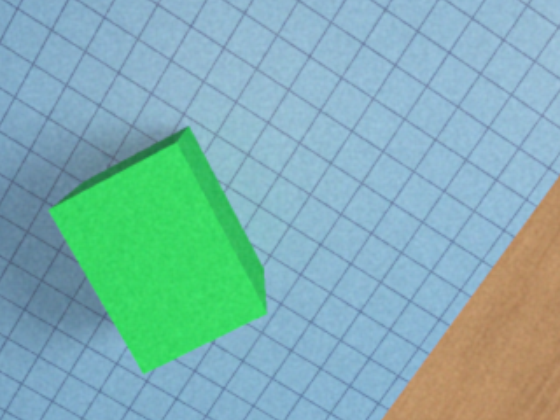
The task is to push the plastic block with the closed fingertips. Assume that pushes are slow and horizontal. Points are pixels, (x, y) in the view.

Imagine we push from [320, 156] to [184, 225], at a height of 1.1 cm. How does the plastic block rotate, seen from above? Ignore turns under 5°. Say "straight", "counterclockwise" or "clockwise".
straight
